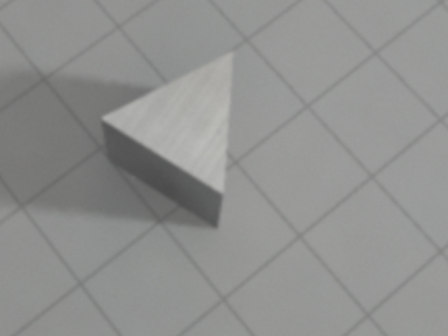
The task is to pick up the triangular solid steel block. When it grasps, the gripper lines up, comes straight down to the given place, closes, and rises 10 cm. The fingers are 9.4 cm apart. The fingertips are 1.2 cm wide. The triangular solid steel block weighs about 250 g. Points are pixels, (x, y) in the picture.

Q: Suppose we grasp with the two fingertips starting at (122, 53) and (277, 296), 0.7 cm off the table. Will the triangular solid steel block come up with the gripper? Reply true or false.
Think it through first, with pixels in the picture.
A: Way in: clear.
The fingers overlap it by 3.2 cm from their tips.
Width at the pads: 3.6 cm
Once gripped, the pads press on it head-on.
Weight: about 250 g
Center of mass: (185, 141), 0.6 cm horizontally from the middle of where it's gripped
The pads can hold that.
Answer: true
